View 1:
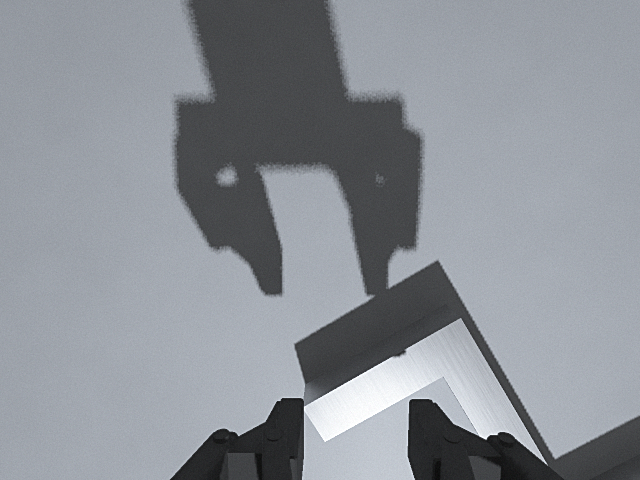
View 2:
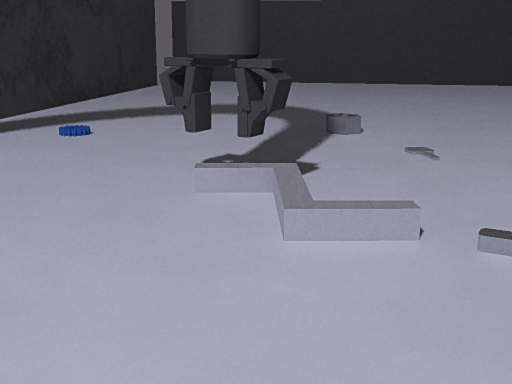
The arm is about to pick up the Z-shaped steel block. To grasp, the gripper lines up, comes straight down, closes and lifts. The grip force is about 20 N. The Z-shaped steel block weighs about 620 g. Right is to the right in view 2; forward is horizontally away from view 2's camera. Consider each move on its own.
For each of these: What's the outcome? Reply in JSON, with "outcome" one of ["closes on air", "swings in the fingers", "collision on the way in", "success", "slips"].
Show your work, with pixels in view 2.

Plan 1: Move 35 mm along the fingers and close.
Open fingertips: [204, 177] and [245, 182]
Their height above the table: 6 mm
Way in: a finger hits the Z-shaped steel block at [261, 165].
Answer: {"outcome": "collision on the way in"}

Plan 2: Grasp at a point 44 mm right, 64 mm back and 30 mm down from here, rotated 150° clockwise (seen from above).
Open fingertips: [259, 194] and [315, 194]
Their height above the table: 11 mm
Way in: clear.
The fingers overlap it by 7 mm from their tips.
Width at the pads: 18 mm
Once gripped, the pads press on it head-on.
Weight: about 620 g
Center of mass: [290, 195], 5 mm horizontally from the middle of where it's gripped
The pads can hold that.
Answer: {"outcome": "success"}
